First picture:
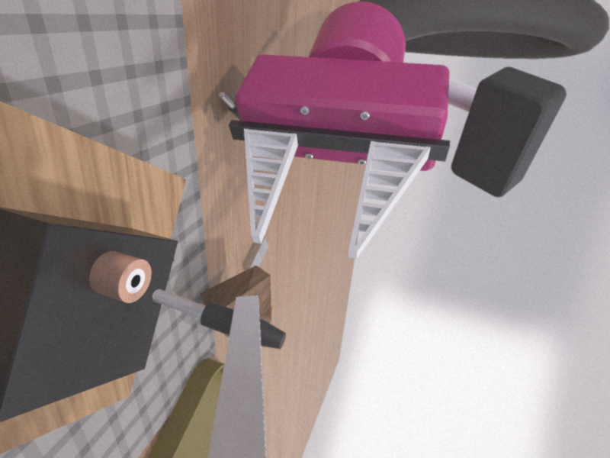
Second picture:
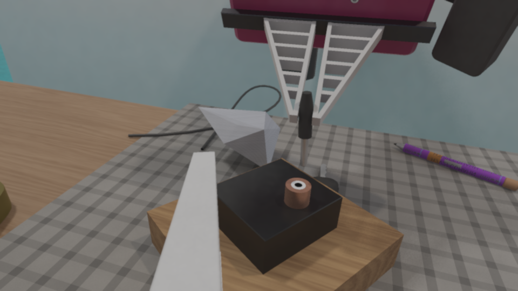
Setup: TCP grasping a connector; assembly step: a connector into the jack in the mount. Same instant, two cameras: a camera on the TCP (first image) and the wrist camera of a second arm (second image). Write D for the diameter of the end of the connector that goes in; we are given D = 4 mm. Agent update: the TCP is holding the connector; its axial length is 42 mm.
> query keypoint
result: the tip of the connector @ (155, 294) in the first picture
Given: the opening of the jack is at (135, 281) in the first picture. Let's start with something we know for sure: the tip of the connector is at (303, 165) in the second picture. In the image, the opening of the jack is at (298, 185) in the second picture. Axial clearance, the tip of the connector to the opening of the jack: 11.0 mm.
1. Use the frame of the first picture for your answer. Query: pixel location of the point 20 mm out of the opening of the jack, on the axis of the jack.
(188, 297)
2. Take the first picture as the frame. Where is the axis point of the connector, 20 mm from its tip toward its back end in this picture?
(213, 315)
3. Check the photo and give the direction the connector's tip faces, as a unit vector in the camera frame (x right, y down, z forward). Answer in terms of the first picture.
[-0.94, -0.27, 0.22]
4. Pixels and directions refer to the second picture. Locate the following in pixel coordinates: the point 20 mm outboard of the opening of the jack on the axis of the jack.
(301, 154)
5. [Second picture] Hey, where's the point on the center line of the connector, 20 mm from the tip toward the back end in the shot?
(305, 132)
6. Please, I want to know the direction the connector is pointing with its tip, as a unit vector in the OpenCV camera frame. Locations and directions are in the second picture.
[0.02, 0.88, 0.48]
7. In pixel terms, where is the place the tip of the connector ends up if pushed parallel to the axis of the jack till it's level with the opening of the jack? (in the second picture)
(301, 181)
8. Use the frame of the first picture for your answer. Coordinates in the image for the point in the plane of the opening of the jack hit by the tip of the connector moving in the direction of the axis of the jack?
(126, 285)
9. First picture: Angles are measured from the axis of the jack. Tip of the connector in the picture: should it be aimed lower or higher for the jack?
lower
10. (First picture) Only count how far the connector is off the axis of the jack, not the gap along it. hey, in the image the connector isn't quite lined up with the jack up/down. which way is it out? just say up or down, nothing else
down
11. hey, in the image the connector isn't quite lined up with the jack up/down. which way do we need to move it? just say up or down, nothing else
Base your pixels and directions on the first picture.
up
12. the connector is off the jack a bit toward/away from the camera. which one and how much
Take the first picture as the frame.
toward, 3 mm
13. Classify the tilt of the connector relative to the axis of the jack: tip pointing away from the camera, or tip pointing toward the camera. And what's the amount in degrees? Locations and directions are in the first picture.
3 deg toward
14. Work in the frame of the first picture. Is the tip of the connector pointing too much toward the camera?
Yes
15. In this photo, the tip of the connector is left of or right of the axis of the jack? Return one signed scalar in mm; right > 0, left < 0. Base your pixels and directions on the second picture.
2
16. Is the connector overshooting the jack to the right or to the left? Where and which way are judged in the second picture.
right
